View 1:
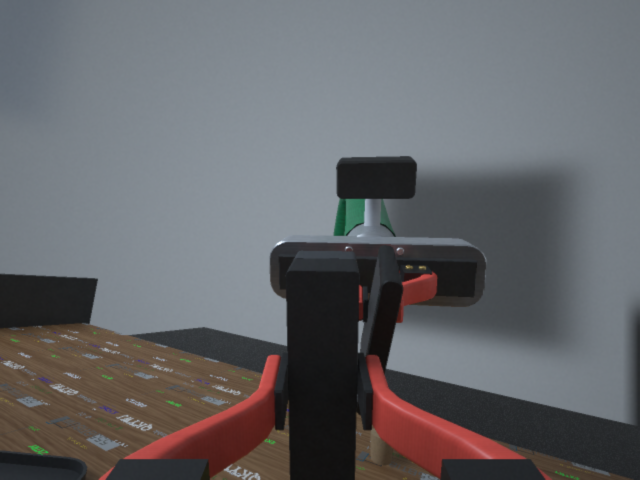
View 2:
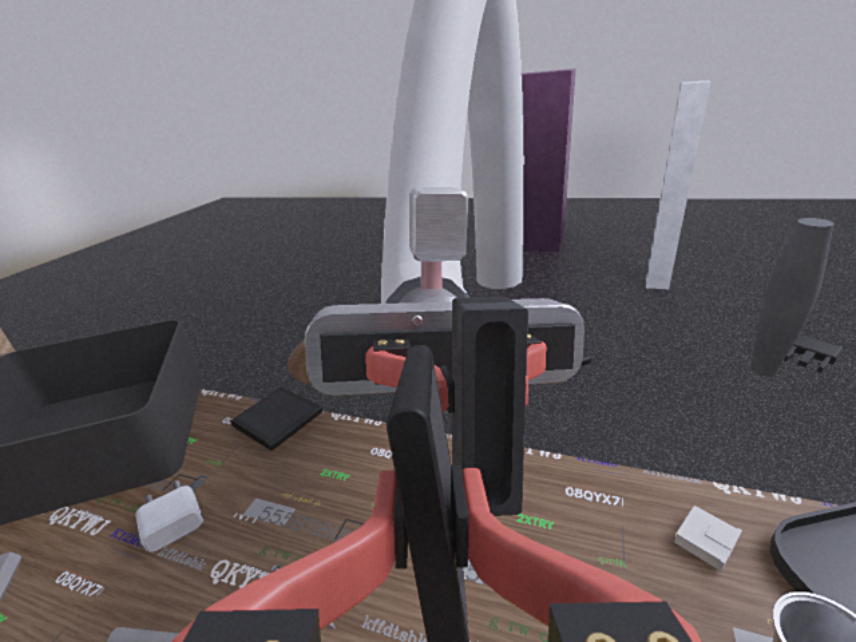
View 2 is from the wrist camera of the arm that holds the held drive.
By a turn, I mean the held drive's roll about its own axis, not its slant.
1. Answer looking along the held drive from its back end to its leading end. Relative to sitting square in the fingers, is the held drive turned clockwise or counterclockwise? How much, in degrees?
8.7° counterclockwise
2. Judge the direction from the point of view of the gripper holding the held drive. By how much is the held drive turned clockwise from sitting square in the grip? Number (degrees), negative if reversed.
-8.7
